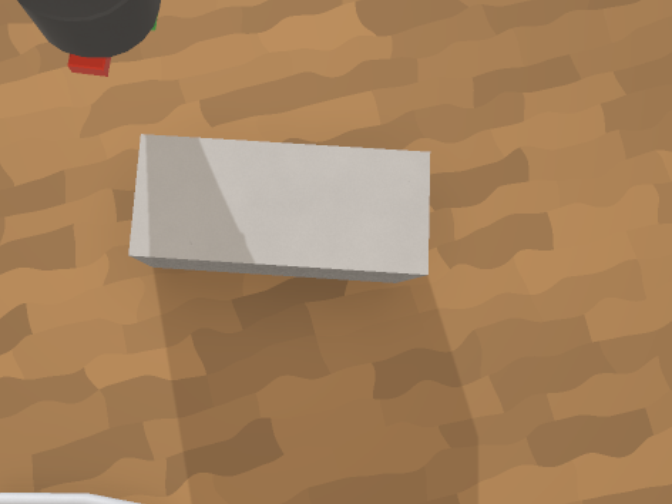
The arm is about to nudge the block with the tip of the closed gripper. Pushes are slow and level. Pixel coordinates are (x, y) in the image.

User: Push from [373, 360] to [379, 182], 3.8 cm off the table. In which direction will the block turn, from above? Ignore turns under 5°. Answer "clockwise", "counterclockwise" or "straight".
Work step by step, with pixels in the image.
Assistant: In the image, it goes mostly up.
The center of mass is at [279, 214].
The push's line passes right of the center of mass.
Pushing up, right of the center of mass, turns it counterclockwise.
Answer: counterclockwise
